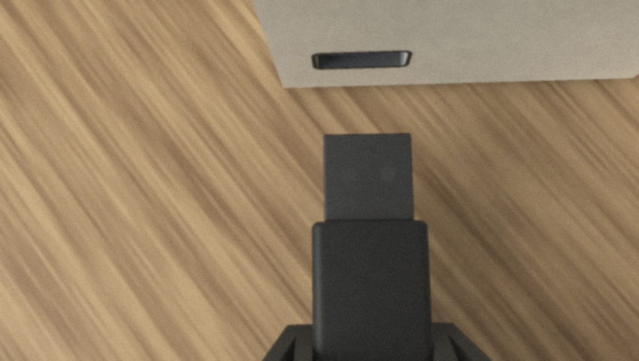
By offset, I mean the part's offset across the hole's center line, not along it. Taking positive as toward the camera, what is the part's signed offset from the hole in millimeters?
-1 mm
